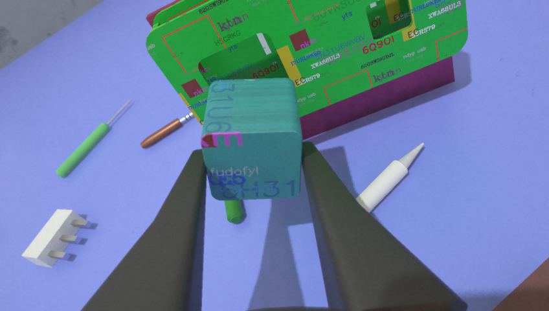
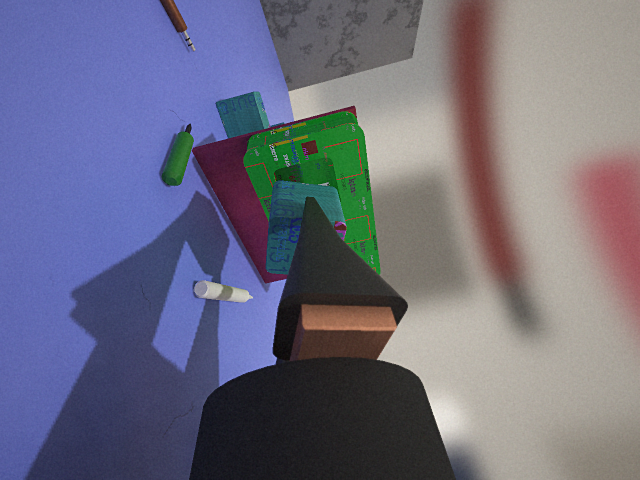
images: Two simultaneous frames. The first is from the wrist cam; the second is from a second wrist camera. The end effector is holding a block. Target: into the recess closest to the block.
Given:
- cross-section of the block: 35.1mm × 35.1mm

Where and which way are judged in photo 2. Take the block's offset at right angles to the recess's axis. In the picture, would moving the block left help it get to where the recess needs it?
No

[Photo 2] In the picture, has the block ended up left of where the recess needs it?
Yes

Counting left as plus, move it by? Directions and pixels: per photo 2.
-4.9 mm

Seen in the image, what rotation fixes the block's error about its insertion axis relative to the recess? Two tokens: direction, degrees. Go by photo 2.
anticlockwise 22

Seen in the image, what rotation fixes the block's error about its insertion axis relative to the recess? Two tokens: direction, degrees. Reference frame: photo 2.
anticlockwise 22

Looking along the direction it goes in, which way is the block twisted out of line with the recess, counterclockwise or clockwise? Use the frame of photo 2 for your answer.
It's twisted 22° clockwise out of line.

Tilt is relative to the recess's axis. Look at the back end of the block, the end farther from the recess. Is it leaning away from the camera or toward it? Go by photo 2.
Toward it

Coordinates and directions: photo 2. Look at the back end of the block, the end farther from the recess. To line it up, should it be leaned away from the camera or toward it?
Away

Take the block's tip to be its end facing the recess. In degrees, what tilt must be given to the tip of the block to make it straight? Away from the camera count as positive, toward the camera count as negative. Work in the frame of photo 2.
-3°
